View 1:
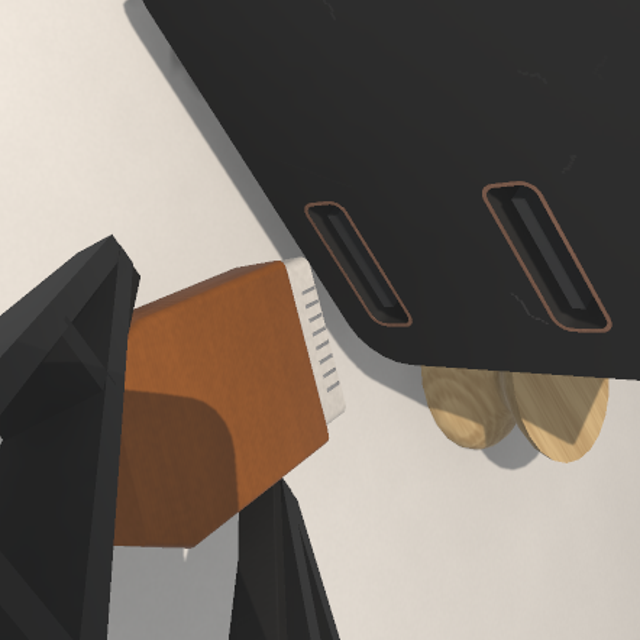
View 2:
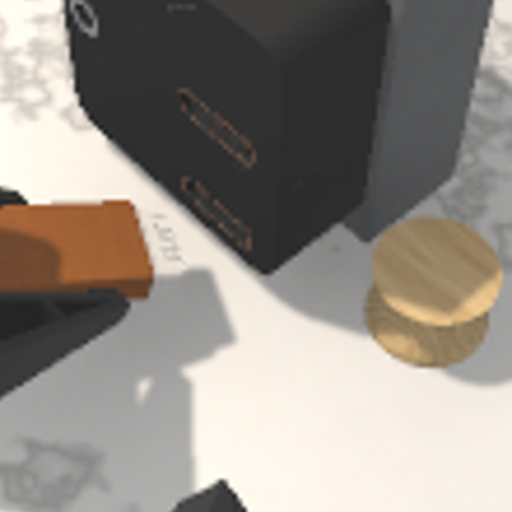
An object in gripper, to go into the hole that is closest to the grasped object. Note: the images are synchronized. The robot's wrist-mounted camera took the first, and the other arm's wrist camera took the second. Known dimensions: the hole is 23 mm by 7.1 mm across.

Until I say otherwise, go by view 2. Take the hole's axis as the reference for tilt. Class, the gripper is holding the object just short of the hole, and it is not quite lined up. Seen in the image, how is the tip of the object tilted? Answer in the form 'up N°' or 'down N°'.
down 30°
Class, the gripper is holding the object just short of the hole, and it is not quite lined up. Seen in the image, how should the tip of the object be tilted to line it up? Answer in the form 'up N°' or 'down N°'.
up 30°
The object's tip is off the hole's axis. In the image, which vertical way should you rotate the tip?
Up
